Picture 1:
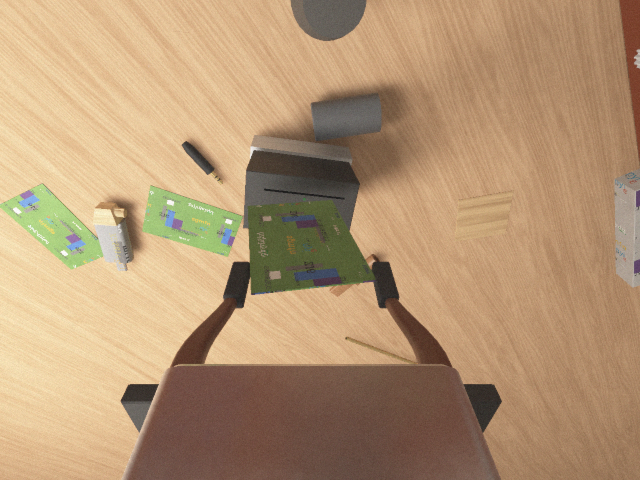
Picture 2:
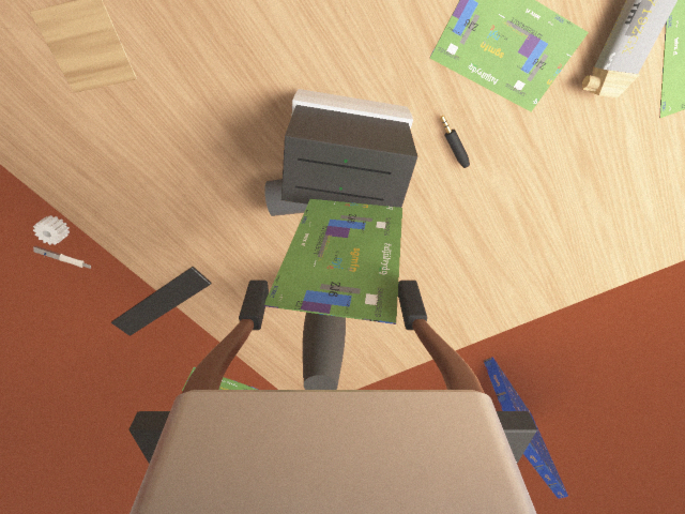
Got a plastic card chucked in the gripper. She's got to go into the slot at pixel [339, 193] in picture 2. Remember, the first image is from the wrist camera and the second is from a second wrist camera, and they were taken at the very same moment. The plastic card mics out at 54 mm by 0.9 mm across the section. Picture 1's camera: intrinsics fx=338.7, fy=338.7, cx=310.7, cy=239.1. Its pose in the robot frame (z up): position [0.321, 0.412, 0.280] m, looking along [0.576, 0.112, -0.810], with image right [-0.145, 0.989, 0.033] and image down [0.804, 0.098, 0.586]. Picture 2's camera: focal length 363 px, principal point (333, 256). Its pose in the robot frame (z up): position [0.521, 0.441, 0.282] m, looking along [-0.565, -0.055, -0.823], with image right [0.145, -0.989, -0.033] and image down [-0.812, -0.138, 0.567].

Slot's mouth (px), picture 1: (305, 194)
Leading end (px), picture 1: (290, 203)
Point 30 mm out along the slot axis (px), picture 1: (306, 213)
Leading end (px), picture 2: (355, 203)
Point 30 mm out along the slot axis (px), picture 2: (337, 222)
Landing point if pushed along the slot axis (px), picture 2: (355, 192)
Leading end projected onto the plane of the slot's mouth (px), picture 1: (290, 195)
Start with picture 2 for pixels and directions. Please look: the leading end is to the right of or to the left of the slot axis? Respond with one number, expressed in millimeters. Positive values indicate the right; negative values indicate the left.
+9.6
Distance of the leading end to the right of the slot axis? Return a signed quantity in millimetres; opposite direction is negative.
+9.6
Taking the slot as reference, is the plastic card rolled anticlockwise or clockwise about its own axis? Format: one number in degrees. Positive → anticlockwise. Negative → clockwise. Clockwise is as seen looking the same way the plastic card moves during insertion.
+8.0
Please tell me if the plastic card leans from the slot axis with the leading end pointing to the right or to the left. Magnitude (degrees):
7.2° right
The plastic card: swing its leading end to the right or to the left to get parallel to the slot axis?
Left
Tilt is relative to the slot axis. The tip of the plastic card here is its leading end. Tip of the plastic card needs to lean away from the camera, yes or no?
No
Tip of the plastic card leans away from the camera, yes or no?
Yes
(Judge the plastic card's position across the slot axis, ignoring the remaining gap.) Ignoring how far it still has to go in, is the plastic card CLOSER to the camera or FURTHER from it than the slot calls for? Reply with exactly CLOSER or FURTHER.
CLOSER
